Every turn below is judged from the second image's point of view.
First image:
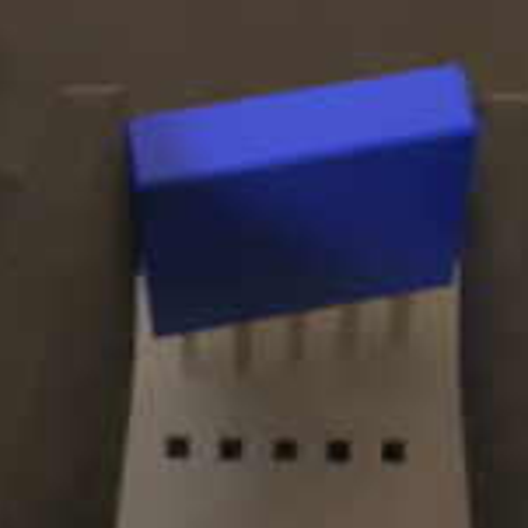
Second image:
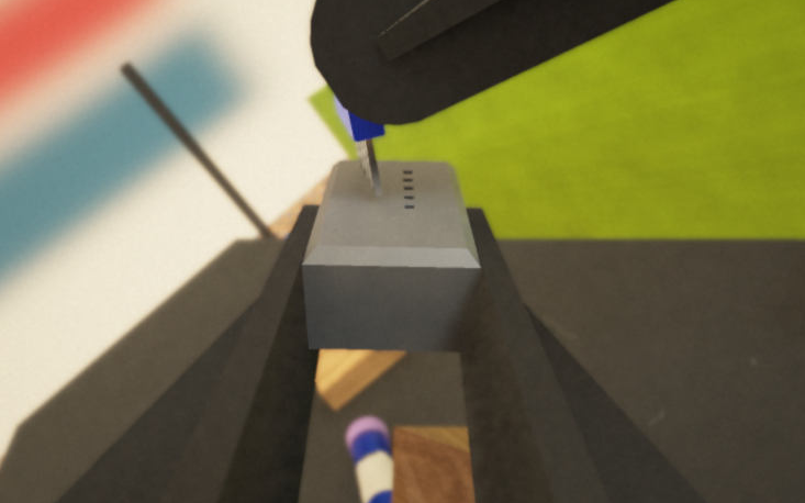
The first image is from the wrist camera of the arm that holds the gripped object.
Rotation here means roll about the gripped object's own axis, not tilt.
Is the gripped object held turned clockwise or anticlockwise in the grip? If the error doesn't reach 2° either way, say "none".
Anticlockwise

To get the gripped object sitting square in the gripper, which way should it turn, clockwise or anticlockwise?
Clockwise
